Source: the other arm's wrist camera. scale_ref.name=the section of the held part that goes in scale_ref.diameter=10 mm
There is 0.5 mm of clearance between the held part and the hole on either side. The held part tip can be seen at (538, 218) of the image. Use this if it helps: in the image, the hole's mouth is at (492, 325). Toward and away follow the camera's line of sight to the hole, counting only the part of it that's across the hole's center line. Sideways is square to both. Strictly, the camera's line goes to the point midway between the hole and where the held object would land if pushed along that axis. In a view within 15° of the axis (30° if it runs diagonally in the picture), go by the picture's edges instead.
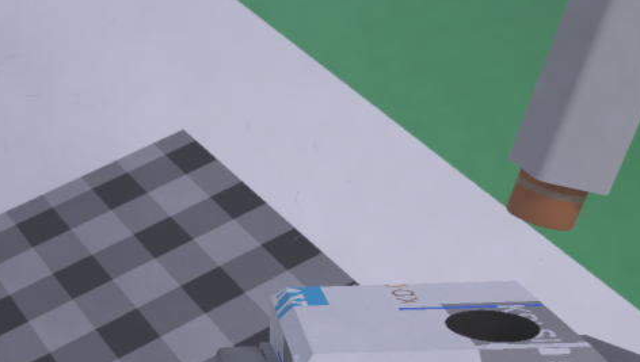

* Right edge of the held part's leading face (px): (570, 228)
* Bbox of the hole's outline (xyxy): [445, 310, 540, 342]
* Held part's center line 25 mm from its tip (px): (606, 53)
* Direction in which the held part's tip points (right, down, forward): [-0.21, 0.89, 0.40]
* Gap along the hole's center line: 4.4 mm
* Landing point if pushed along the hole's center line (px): (535, 246)

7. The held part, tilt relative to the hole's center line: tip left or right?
Left

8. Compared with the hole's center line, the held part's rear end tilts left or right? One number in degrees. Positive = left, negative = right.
-14.8

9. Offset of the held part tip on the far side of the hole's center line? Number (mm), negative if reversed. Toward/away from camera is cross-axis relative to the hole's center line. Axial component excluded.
36.0

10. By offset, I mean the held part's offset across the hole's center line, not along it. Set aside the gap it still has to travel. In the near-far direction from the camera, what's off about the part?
It's too far from the camera.
